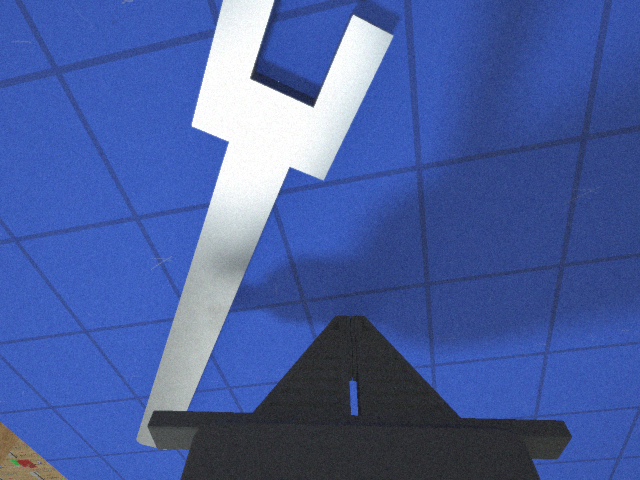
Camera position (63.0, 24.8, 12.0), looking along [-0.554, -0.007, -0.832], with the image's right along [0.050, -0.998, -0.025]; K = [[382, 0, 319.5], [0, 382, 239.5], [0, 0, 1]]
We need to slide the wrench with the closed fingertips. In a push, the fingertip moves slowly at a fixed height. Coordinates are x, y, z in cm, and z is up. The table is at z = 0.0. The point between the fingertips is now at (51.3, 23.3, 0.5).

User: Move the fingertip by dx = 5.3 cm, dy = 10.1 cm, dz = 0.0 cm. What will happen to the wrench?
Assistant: It slides, and turns counterclockwise by about 25° (seen from above).

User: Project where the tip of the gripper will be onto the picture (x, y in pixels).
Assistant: (69, 196)

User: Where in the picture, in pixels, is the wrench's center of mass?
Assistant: (213, 281)

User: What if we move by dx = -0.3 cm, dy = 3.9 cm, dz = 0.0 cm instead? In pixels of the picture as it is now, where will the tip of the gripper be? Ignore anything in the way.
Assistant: (257, 322)
